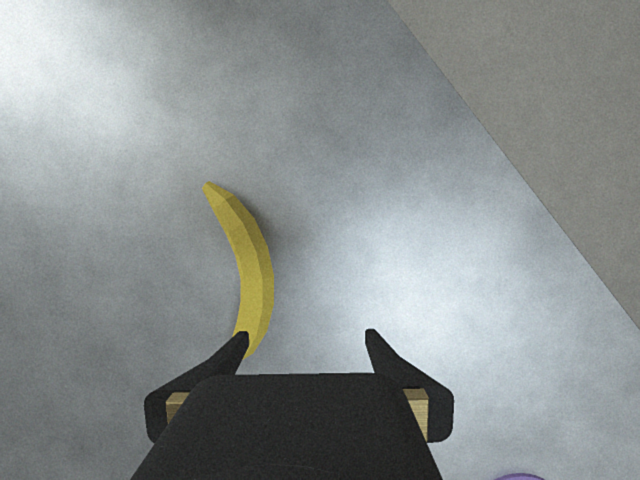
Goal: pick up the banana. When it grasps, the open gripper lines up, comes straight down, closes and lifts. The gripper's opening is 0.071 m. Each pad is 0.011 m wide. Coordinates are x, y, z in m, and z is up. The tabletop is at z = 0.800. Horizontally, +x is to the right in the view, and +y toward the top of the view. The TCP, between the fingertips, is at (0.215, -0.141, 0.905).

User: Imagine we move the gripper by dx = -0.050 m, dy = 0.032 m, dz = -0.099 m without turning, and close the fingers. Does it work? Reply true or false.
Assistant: true

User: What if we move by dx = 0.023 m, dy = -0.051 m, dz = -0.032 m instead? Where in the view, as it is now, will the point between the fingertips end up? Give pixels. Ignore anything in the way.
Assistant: (339, 381)

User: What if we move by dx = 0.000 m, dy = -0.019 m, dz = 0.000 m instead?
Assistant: (307, 367)

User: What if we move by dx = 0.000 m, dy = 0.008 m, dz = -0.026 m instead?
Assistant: (308, 309)
